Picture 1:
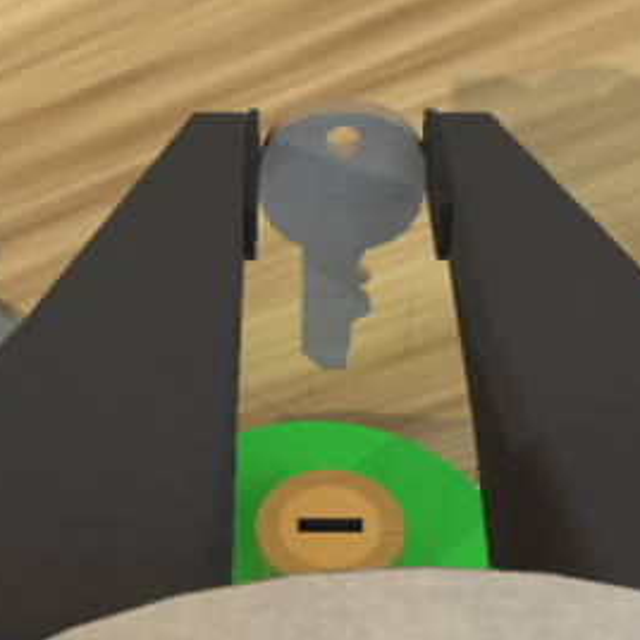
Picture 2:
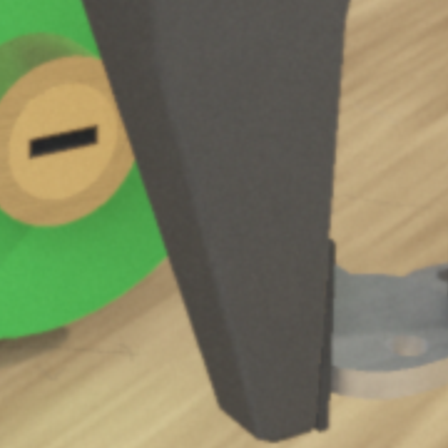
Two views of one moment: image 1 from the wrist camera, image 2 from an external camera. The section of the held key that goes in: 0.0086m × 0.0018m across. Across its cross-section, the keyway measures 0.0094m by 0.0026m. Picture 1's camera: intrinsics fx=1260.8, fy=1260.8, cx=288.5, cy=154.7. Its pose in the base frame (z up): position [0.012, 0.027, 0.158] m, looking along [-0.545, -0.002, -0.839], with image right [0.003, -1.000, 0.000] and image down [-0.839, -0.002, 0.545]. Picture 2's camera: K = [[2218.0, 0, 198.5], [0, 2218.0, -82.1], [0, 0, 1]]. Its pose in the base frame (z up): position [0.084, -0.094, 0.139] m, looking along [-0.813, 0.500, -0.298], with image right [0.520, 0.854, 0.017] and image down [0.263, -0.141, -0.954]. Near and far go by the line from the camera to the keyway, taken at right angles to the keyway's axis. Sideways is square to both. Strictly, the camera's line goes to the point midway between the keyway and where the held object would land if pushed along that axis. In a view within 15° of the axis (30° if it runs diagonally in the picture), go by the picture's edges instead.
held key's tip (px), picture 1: (335, 365)
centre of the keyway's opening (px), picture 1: (330, 525)
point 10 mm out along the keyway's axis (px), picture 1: (331, 476)
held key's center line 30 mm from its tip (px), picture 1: (342, 166)
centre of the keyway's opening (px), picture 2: (63, 141)
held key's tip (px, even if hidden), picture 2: (215, 219)
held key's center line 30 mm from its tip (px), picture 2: (381, 340)
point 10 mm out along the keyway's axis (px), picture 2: (104, 171)
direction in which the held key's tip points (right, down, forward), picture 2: [-0.52, -0.27, 0.81]
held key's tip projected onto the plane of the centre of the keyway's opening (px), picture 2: (64, 112)
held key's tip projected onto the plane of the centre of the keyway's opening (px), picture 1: (329, 546)

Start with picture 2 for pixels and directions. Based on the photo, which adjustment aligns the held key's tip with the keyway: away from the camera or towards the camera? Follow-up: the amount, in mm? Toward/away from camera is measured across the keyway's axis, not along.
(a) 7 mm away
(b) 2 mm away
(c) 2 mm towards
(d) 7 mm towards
b
